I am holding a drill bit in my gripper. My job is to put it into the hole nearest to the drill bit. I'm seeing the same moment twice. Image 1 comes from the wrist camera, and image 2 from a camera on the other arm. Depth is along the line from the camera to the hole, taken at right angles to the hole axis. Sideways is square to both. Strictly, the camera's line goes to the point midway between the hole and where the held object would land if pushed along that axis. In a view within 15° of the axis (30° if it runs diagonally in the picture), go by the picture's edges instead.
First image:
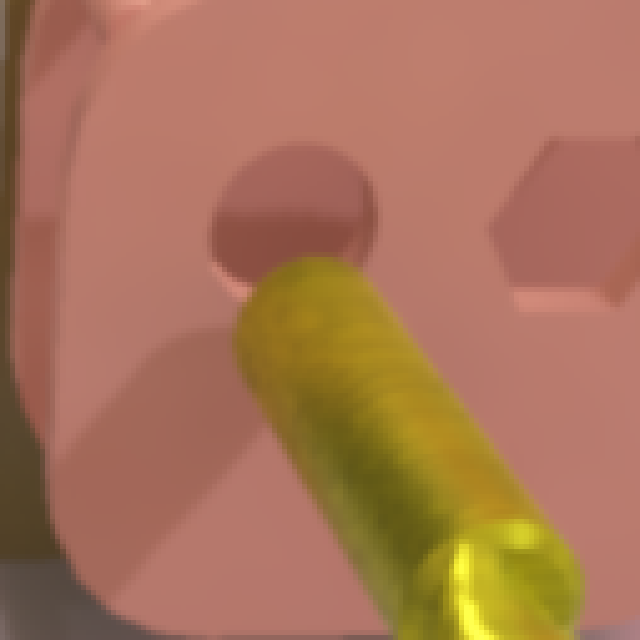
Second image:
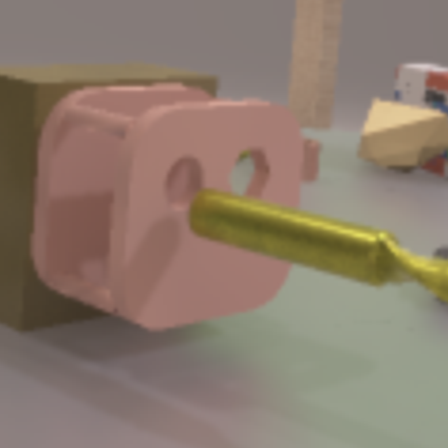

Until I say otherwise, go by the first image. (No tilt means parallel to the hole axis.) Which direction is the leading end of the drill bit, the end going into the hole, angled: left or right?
left
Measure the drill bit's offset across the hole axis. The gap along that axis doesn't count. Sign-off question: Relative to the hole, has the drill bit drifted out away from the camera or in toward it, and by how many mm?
Out away from the camera, 5.0 mm
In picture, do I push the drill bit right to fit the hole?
Yes
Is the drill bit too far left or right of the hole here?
left
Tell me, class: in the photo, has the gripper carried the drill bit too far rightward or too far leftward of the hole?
It has carried it too far leftward.
